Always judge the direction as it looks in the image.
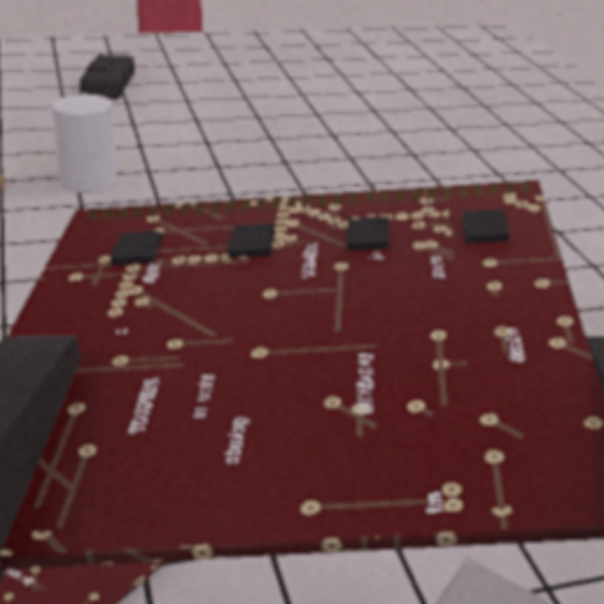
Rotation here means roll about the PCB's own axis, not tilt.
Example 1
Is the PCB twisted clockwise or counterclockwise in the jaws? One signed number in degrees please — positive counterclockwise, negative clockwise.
4
